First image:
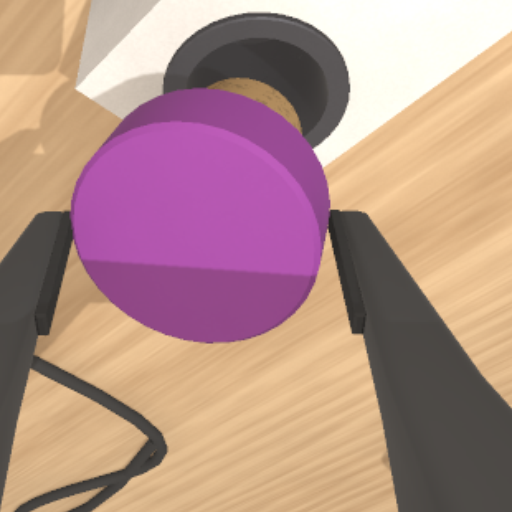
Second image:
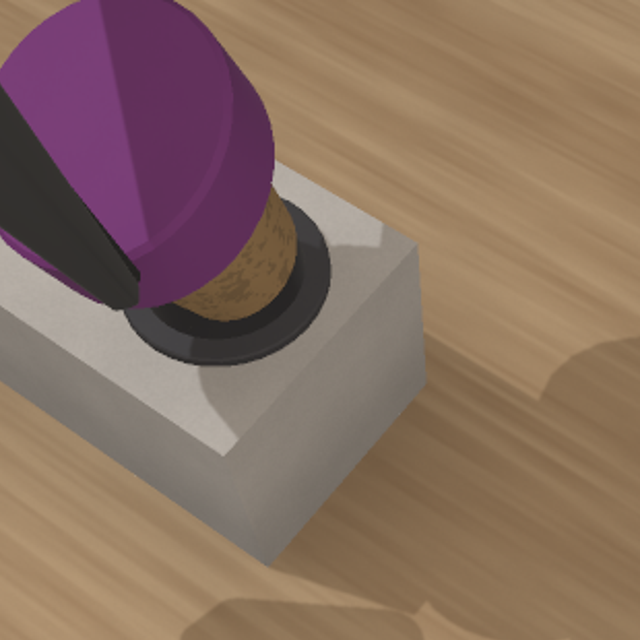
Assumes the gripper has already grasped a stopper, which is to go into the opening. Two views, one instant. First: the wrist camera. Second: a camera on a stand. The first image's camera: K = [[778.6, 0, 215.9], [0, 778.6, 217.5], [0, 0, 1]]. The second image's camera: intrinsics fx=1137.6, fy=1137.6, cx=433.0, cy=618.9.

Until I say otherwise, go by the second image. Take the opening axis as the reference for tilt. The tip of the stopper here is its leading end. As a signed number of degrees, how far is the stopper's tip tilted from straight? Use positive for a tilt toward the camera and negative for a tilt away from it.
-10°
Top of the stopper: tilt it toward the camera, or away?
Away
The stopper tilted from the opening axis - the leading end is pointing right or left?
right
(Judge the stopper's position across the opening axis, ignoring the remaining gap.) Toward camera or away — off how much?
4 mm toward the camera.
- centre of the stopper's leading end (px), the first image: [242, 134]
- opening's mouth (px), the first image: [256, 99]
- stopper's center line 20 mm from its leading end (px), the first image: [223, 176]
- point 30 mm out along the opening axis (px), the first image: [262, 194]
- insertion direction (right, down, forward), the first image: [-0.01, -0.73, 0.68]
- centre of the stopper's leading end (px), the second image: [232, 253]
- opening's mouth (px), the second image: [223, 270]
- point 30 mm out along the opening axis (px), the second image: [187, 154]
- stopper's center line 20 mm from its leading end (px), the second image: [179, 204]
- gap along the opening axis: 8 mm
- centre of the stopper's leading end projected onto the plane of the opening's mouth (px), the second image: [240, 281]
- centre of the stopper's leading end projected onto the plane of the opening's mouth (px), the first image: [241, 110]
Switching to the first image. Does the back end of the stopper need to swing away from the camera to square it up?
Yes
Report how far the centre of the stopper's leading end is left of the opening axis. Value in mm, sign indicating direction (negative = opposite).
+3
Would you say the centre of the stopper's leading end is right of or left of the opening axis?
left
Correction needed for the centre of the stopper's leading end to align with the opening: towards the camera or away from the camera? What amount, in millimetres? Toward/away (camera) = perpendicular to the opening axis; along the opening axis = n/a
3 mm towards
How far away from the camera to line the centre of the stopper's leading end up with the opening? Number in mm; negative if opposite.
-3
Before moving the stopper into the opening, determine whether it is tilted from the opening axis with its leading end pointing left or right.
right
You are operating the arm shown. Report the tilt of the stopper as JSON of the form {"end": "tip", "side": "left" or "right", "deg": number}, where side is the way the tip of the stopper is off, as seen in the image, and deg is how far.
{"end": "tip", "side": "right", "deg": 12}
